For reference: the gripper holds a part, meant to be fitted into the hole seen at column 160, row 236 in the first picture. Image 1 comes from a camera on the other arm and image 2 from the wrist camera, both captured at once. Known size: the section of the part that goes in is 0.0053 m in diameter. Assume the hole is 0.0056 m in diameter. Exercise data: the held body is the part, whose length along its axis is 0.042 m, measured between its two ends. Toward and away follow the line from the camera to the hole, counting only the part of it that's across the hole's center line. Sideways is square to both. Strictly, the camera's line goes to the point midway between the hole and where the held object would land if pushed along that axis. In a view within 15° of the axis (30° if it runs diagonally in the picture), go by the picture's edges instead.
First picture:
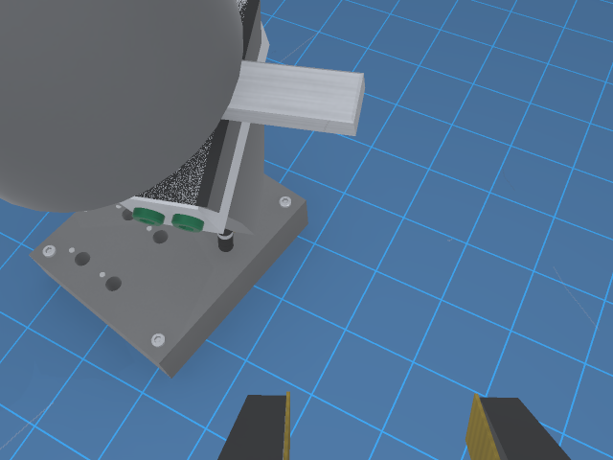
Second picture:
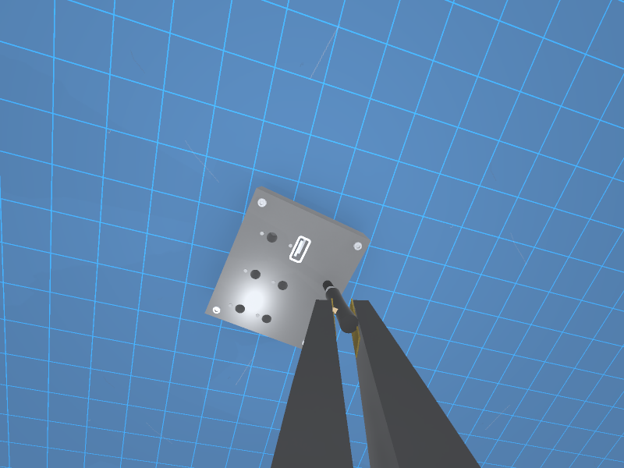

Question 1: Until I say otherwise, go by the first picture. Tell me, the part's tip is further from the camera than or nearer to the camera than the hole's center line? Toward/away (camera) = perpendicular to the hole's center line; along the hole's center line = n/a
Nearer
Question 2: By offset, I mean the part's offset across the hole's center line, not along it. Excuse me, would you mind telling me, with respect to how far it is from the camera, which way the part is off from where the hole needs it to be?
Too near the camera
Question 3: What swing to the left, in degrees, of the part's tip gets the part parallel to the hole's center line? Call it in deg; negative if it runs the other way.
-8
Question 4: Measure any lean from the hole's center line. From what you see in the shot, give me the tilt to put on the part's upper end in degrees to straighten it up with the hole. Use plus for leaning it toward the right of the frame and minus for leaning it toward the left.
-8°
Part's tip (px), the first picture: [226, 246]
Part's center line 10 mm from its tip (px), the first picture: [225, 231]
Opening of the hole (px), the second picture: [282, 285]
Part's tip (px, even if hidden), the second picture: [326, 284]
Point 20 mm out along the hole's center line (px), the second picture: [279, 304]
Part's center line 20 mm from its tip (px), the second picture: [335, 299]
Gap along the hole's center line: 0 mm
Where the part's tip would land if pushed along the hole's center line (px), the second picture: [326, 283]
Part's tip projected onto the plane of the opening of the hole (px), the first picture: [226, 247]
